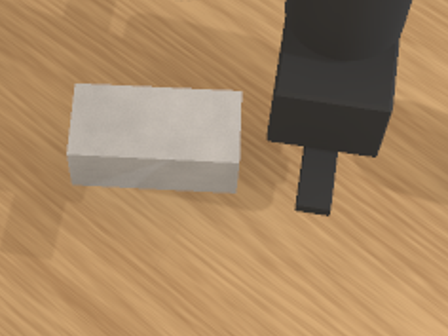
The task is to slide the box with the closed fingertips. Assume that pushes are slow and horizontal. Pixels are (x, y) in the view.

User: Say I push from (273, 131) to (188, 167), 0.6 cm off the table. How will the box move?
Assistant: It slides, and turns clockwise by about 15° (seen from above).
